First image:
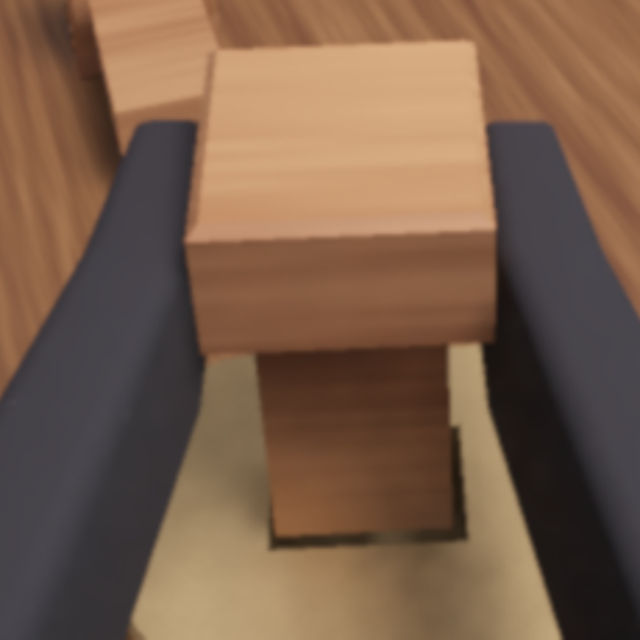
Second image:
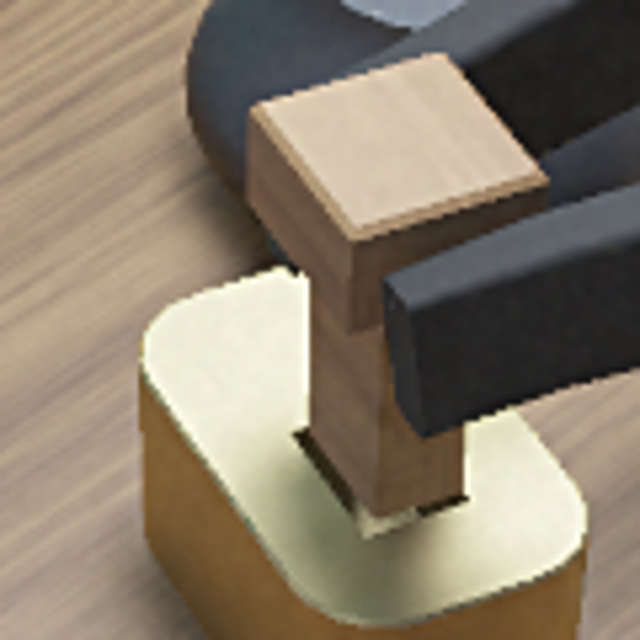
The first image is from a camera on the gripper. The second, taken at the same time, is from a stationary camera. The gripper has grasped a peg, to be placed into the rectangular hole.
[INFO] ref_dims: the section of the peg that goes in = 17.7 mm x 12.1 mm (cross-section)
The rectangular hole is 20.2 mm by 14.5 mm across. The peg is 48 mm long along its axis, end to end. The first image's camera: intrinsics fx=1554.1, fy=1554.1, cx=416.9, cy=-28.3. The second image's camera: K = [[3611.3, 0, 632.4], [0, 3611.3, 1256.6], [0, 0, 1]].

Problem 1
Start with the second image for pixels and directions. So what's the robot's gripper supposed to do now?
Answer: It's lined up and straight, so guide it straight in.
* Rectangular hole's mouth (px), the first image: x=367, y=485
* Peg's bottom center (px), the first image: x=363, y=481
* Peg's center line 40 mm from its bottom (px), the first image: x=344, y=194
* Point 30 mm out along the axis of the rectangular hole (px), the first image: x=354, y=279
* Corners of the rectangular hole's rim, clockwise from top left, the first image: x=273, y=433, x=460, y=424, x=468, y=541, x=267, y=550
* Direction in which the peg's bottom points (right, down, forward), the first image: [0.02, 0.82, 0.57]
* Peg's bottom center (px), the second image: x=384, y=460
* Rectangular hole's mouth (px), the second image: x=379, y=466
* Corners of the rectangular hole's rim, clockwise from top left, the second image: x=288, y=432, x=393, y=398, x=471, y=501, x=365, y=537
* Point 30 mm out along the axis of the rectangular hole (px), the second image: x=387, y=272
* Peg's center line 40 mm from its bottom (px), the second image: x=396, y=195
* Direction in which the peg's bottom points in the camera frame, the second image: [-0.09, 0.57, 0.82]
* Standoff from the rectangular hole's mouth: 1.2 mm
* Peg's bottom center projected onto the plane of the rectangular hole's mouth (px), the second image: x=384, y=467
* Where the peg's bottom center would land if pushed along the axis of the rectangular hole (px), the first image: x=363, y=489

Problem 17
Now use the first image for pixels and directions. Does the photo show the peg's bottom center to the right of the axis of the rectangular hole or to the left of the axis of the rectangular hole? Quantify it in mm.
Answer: Left, 0.4 mm
